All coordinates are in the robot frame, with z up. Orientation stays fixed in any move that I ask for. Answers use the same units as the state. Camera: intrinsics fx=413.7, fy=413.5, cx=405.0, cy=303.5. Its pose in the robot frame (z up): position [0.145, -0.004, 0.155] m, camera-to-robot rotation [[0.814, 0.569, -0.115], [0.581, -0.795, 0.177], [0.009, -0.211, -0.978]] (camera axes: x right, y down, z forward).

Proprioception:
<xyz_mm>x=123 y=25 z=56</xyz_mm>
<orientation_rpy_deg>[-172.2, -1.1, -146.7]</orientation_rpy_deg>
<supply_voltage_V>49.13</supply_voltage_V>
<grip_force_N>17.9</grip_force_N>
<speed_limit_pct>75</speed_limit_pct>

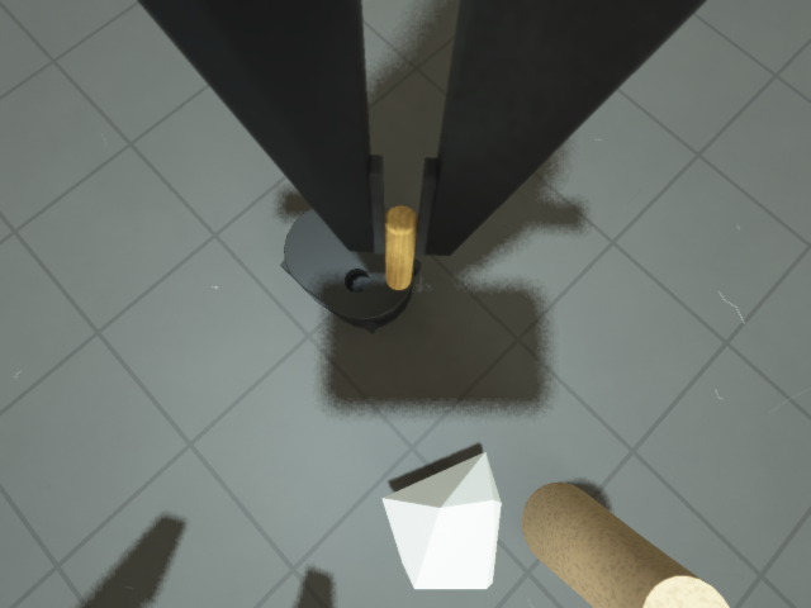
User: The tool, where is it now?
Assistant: x=123 y=25 z=56
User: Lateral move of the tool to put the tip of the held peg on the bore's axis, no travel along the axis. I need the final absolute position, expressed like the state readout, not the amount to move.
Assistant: x=110 y=19 z=56
